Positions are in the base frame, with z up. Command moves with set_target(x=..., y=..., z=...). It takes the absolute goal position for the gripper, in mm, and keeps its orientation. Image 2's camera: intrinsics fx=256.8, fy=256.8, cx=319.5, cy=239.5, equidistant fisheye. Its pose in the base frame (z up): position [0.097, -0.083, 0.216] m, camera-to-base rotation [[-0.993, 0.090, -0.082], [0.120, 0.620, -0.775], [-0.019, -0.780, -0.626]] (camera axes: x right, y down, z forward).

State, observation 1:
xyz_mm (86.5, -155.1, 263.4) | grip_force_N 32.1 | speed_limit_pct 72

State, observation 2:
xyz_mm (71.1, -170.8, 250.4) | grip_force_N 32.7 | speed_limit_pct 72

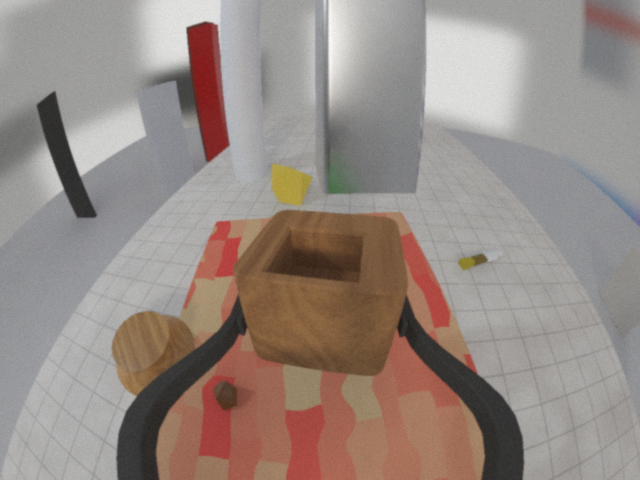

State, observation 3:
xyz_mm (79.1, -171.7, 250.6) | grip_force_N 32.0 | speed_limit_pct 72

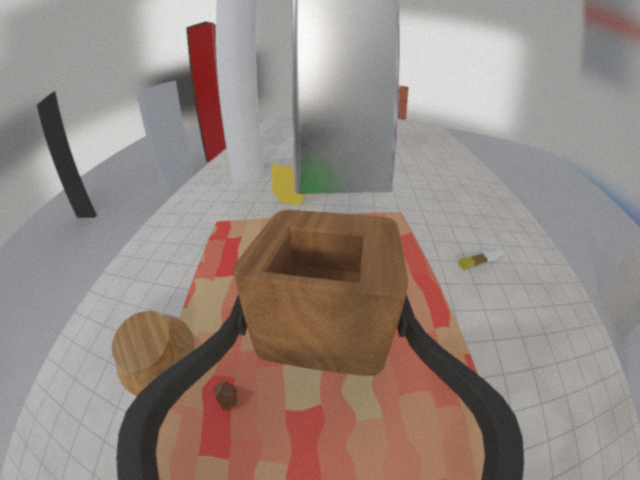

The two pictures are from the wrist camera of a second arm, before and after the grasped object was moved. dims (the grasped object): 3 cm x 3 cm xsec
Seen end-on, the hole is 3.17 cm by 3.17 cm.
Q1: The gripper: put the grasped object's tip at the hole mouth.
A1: set_target(x=87.0, y=-163.6, z=226.1)

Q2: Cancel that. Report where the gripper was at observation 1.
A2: (86.5, -155.1, 263.4)

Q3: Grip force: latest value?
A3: 32.0 N

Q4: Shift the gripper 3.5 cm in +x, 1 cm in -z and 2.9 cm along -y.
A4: set_target(x=114.1, y=-200.7, z=240.6)
